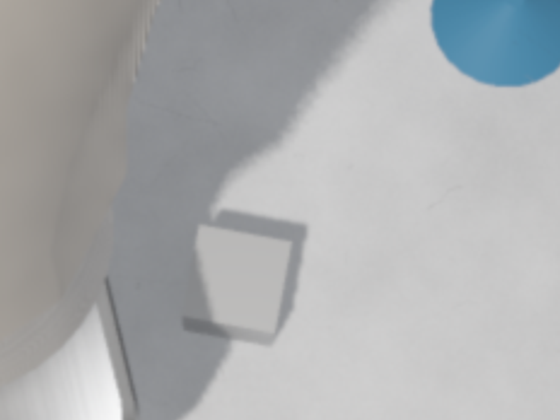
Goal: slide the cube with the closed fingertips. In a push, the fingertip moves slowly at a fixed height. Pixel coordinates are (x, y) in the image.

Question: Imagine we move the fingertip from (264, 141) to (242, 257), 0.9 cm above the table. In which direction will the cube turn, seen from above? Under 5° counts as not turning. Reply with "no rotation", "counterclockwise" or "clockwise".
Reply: no rotation
